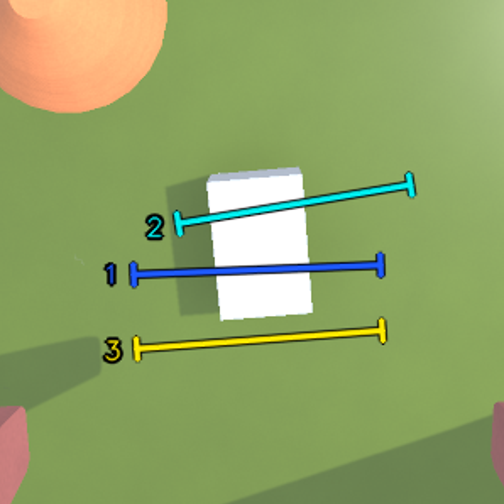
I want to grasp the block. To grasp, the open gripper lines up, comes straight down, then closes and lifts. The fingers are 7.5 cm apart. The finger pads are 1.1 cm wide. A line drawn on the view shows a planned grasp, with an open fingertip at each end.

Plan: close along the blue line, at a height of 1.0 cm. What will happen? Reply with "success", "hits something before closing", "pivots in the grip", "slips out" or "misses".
success
